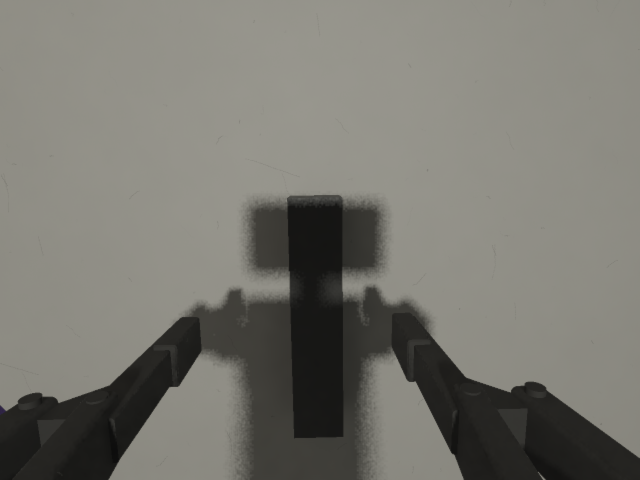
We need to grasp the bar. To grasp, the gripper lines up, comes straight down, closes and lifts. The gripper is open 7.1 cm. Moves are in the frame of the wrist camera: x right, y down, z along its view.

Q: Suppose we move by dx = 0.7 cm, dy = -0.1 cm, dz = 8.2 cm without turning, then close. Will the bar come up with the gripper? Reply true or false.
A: true

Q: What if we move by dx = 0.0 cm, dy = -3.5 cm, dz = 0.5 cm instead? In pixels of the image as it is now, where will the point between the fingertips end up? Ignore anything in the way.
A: (297, 239)

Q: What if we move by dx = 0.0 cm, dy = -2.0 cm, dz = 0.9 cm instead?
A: (297, 277)

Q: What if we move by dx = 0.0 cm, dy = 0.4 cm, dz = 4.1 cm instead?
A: (301, 320)

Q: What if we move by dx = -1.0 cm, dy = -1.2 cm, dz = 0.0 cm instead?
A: (268, 300)
